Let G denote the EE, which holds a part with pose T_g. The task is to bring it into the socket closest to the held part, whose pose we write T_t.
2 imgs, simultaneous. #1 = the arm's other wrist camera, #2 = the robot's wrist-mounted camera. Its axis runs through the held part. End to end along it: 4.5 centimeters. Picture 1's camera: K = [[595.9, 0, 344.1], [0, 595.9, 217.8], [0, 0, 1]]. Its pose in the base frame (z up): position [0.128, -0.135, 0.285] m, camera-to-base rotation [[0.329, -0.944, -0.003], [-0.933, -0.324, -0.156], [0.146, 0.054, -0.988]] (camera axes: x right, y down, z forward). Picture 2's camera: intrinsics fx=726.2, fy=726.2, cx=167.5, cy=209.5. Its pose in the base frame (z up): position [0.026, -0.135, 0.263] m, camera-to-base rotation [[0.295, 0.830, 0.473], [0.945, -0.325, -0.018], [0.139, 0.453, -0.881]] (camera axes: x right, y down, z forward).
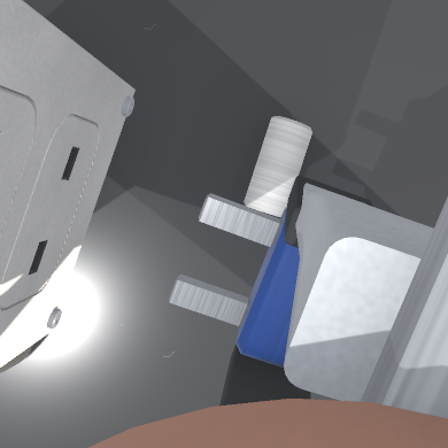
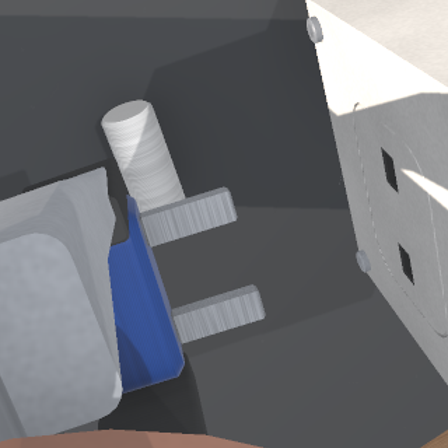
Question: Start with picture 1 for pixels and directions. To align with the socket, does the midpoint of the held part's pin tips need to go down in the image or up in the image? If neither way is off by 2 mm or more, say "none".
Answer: none
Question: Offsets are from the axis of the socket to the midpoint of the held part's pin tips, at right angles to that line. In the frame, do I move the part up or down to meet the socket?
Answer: down
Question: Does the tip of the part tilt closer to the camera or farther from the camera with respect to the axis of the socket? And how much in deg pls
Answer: closer, 1°
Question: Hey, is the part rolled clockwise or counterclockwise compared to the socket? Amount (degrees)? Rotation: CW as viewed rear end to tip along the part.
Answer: counterclockwise, 13°
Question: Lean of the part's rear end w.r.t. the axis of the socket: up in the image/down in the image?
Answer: down
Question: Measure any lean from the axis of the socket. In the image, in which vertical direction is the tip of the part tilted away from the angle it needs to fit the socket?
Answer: Up
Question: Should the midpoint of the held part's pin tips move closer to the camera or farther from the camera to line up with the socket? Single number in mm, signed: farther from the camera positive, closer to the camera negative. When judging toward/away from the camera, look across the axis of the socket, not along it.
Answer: -6.5
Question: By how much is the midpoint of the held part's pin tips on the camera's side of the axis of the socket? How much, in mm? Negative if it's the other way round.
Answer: -6.5
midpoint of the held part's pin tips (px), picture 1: (187, 247)
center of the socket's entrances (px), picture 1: (54, 210)
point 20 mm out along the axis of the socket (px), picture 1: (143, 239)
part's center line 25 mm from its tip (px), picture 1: (285, 282)
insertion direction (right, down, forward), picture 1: [-0.93, -0.32, -0.16]
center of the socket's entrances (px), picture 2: (398, 218)
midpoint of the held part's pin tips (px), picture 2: (246, 252)
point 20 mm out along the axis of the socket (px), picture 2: (300, 252)
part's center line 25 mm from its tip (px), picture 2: (129, 289)
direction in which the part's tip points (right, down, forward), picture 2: [0.95, -0.30, -0.01]
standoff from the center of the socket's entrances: 29.5 mm
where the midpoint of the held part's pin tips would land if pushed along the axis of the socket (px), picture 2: (384, 205)
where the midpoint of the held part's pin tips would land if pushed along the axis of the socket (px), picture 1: (64, 207)
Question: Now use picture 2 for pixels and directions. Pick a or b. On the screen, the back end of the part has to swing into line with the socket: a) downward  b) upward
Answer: a
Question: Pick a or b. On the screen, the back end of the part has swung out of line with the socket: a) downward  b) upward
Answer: b
